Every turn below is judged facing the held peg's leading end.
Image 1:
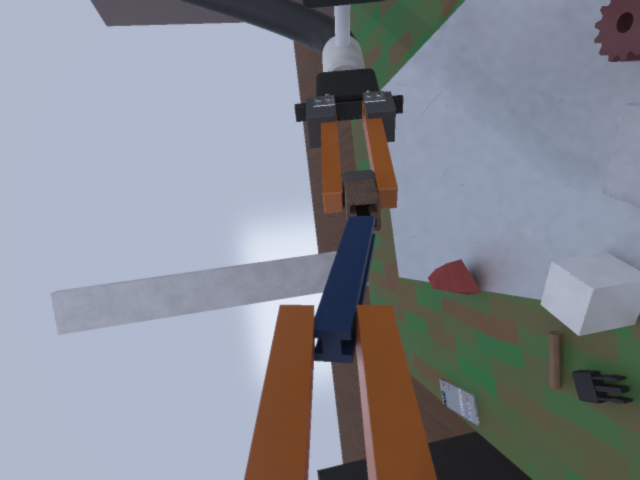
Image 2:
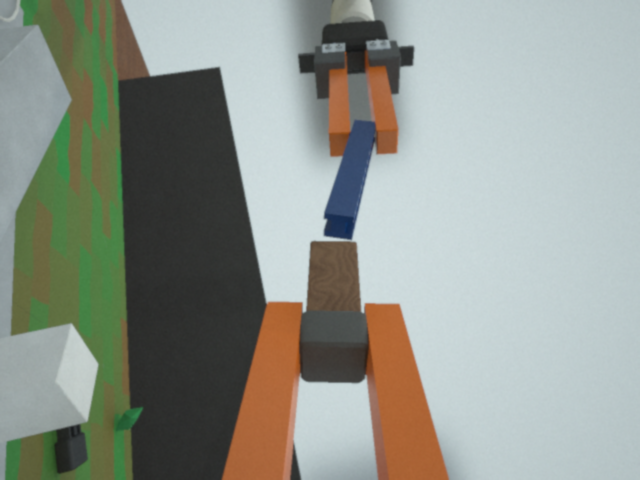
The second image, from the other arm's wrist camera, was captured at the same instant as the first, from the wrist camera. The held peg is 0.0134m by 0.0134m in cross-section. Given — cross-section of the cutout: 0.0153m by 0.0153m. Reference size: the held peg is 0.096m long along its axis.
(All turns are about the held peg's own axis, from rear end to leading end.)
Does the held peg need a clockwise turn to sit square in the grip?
No

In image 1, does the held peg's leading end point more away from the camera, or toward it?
Away

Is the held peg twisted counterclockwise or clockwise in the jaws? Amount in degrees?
Clockwise, 5°
